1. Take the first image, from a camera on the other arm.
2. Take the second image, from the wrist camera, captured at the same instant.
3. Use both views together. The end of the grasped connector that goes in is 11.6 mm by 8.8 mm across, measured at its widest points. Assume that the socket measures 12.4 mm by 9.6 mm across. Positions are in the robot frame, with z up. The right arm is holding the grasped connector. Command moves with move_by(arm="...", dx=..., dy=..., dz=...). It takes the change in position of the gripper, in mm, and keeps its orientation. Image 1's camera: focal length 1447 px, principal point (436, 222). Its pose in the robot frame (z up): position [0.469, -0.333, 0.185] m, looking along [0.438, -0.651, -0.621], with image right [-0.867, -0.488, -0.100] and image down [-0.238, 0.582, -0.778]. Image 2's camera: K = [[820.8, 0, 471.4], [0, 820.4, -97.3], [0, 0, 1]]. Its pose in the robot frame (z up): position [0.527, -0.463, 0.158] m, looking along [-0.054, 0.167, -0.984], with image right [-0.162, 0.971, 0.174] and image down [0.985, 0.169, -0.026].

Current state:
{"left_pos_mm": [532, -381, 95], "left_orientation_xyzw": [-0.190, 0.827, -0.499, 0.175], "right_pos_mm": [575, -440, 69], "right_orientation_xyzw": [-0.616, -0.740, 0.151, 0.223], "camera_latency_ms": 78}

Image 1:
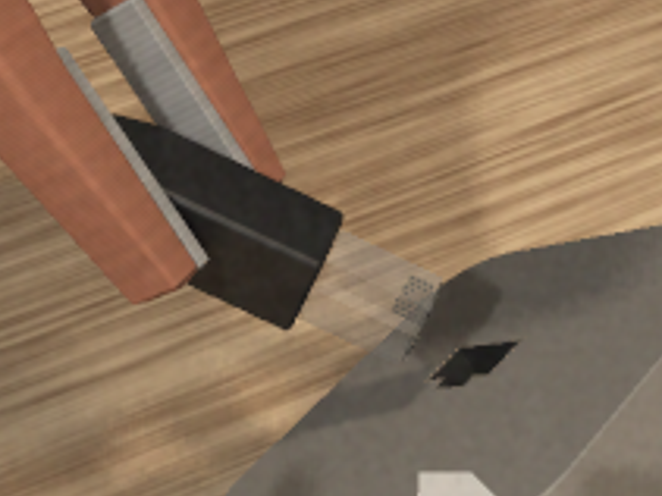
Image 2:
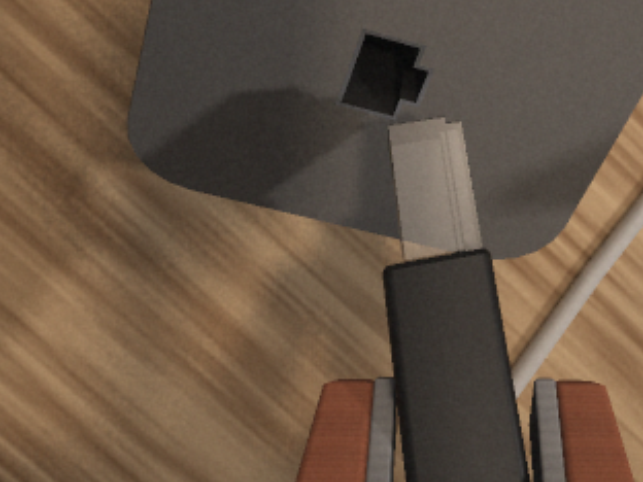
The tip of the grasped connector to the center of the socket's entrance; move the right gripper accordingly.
move_by(arm="right", dx=-5, dy=-5, dz=-9)
